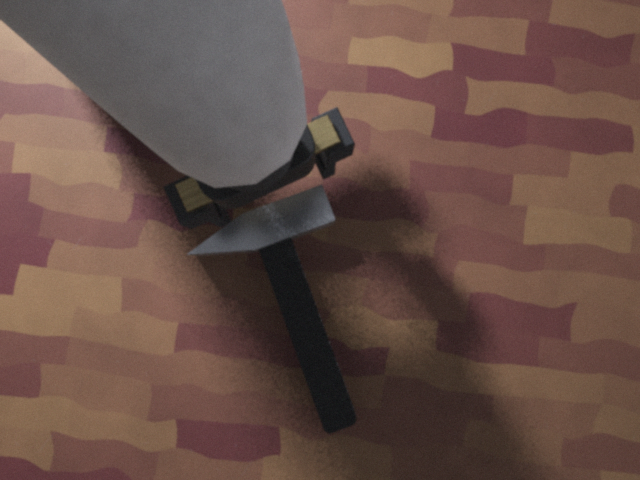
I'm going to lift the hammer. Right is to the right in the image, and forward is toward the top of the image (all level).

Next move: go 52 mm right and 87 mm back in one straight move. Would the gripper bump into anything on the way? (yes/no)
yes
